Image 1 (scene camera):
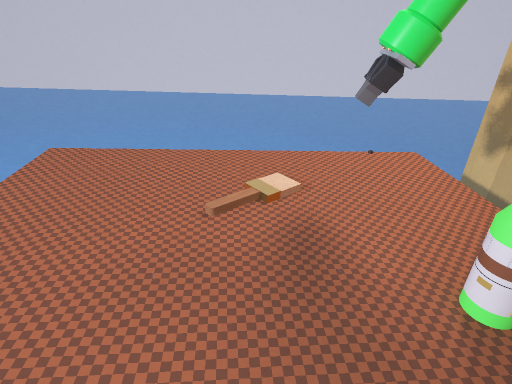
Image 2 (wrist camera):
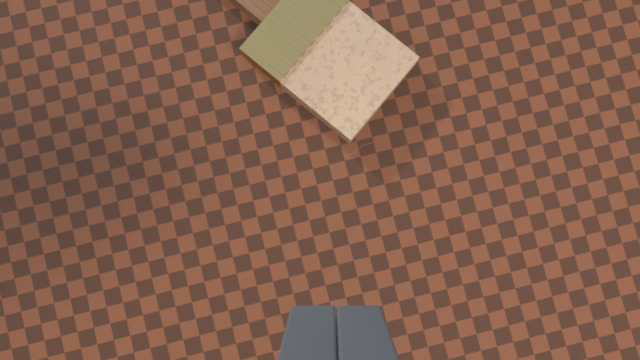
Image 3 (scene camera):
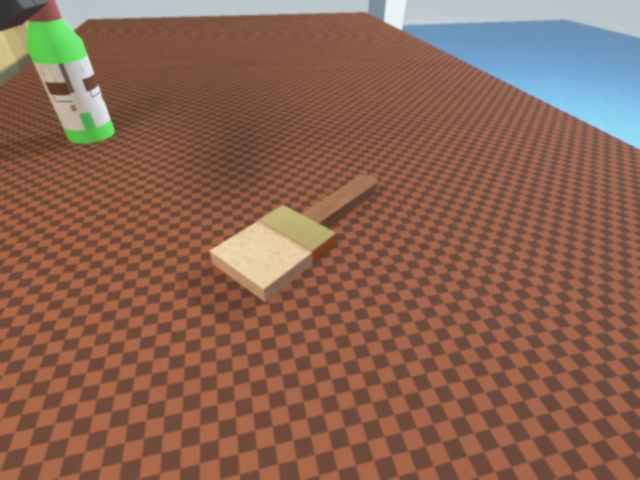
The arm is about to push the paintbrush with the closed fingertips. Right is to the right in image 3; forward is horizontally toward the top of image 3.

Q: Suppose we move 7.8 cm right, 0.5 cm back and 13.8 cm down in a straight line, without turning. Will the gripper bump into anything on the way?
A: Yes
